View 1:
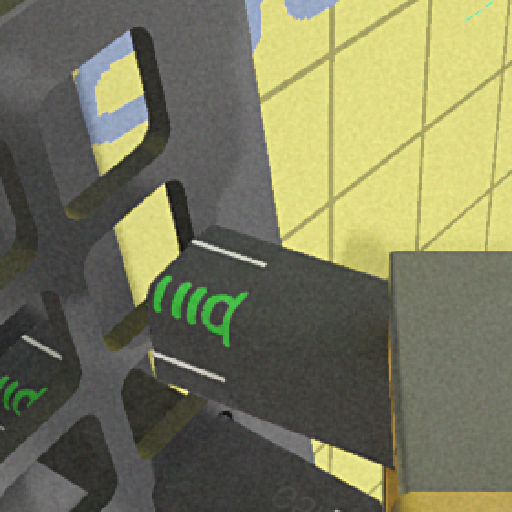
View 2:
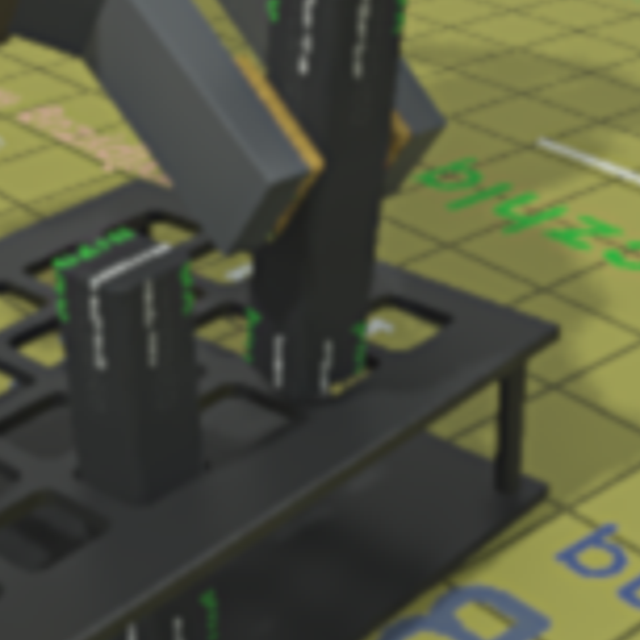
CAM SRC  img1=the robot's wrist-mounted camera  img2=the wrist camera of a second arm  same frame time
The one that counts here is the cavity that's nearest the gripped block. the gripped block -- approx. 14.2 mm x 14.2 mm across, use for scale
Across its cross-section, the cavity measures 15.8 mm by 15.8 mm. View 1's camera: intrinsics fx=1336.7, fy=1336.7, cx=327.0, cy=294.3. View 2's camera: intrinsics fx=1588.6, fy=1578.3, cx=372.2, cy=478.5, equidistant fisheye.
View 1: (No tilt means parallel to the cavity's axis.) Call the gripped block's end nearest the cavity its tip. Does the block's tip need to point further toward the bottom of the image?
No
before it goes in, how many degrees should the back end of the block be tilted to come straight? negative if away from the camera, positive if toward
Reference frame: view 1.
+5°
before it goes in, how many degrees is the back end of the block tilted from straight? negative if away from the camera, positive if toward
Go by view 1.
-5°
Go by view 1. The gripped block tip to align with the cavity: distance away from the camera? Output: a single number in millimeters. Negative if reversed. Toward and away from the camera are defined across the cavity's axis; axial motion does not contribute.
-5.8
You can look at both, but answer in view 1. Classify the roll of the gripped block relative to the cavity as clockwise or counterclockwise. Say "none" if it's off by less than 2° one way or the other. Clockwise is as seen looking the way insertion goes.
clockwise
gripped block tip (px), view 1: (185, 301)
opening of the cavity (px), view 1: (144, 266)
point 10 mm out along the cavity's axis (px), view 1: (215, 301)
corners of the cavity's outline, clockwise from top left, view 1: (78, 257), (180, 169), (202, 274), (110, 361)
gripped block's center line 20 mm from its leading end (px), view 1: (345, 357)
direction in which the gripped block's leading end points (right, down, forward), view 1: [-0.88, -0.29, 0.37]
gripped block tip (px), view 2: (303, 366)
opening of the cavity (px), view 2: (317, 365)
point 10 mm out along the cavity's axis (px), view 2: (316, 309)
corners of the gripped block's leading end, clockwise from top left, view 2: (239, 359), (308, 330), (367, 373), (297, 404)
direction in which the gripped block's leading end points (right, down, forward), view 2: [-0.10, 0.76, 0.64]
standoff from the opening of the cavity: 2.9 mm
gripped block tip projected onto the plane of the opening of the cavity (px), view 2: (303, 382)
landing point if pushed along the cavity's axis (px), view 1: (165, 291)
